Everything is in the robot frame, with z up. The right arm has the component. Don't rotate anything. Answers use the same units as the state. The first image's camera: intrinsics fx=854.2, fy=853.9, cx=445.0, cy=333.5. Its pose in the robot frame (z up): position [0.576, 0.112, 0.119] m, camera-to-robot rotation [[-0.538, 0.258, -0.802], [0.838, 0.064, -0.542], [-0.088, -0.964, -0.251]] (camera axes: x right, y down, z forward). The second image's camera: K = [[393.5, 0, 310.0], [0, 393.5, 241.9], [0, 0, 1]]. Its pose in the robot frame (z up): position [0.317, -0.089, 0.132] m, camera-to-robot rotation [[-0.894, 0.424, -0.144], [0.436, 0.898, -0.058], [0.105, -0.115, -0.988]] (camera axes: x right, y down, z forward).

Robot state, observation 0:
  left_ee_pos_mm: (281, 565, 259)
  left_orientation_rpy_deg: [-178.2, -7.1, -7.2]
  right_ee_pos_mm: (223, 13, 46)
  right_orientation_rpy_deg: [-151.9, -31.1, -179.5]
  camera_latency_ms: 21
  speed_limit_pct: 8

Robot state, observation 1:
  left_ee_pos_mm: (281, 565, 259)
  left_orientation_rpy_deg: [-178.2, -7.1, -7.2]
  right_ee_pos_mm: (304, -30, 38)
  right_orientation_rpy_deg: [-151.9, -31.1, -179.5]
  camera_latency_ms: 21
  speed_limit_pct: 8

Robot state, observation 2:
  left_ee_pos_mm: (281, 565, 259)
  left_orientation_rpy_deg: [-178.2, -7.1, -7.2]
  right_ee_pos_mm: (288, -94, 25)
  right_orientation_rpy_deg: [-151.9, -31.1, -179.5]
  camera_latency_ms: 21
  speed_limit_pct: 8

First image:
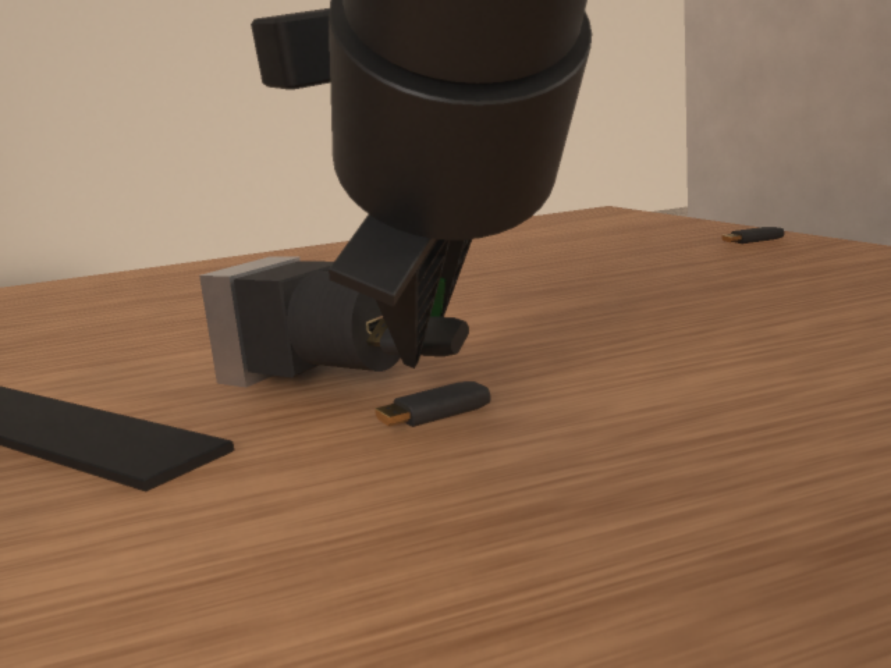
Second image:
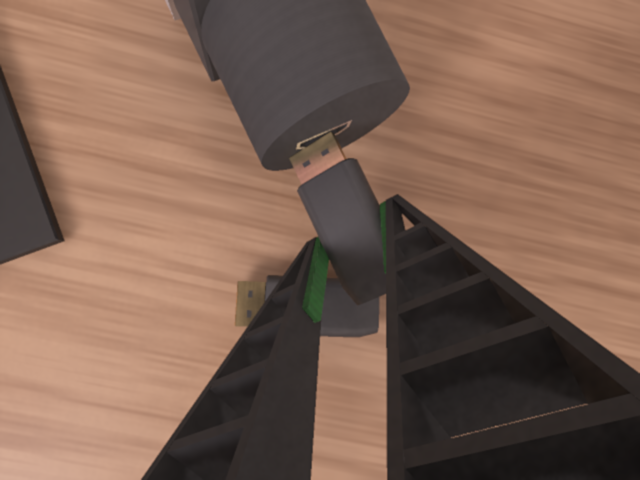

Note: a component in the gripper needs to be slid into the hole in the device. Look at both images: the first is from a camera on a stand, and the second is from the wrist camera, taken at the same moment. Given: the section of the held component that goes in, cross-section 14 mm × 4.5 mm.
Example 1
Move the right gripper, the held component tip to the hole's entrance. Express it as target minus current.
(-3, 0, 3)

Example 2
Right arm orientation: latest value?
[-151.9, -31.1, -179.5]

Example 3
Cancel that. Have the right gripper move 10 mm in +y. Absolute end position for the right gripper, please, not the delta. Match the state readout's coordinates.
(288, -84, 25)
